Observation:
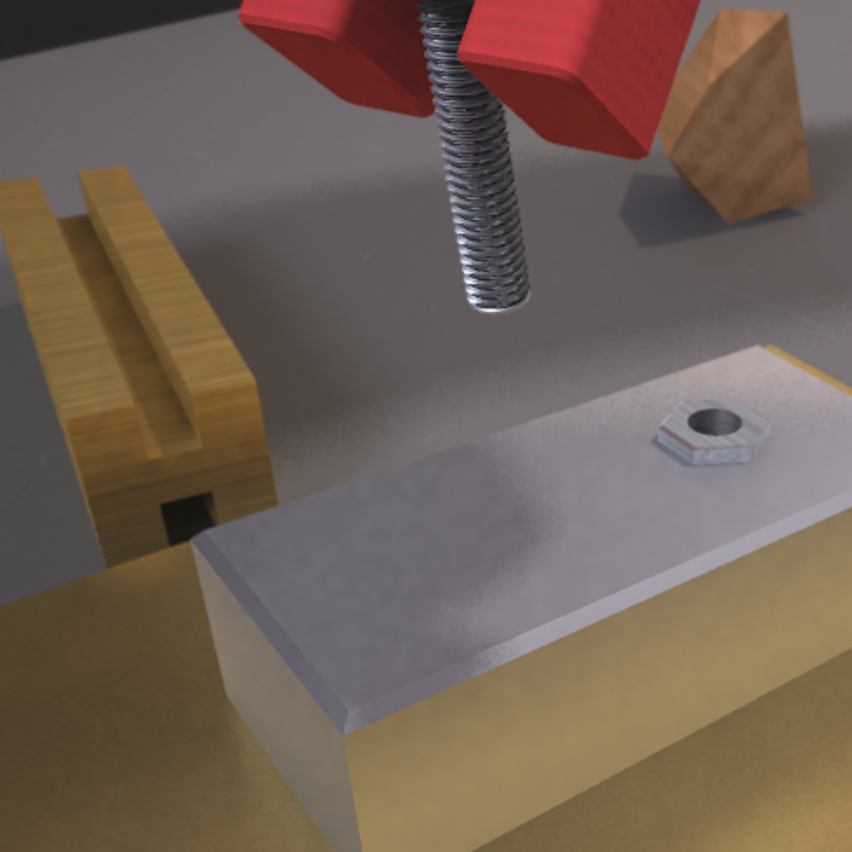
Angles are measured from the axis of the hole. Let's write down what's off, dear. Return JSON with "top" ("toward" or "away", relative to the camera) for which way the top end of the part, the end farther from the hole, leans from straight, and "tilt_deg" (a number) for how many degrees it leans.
{"top": "toward", "tilt_deg": 5}

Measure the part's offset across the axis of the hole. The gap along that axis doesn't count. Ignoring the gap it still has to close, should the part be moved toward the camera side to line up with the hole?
No

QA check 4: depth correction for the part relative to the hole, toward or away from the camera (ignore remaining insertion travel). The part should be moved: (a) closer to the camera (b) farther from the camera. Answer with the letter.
b

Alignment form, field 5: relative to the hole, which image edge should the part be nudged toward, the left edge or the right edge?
Right edge

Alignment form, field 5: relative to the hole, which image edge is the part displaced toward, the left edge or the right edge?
Left edge

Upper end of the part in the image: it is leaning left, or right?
left

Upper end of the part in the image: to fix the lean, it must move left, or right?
right
